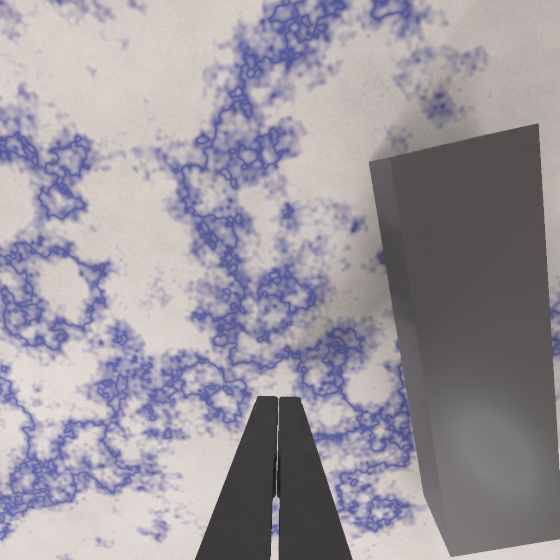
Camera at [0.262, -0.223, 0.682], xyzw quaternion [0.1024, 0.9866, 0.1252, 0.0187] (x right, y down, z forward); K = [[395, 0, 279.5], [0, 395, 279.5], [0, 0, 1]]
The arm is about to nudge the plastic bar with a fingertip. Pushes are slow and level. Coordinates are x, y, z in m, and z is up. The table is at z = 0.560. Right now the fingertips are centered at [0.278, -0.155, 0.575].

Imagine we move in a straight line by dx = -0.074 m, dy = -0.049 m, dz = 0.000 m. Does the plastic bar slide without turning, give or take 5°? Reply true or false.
false

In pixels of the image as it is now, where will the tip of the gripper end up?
[516, 205]

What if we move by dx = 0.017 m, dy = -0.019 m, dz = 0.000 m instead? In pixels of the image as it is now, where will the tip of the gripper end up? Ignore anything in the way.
[209, 370]

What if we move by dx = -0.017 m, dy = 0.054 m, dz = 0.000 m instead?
[360, 543]

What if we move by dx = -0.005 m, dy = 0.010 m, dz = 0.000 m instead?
[302, 439]
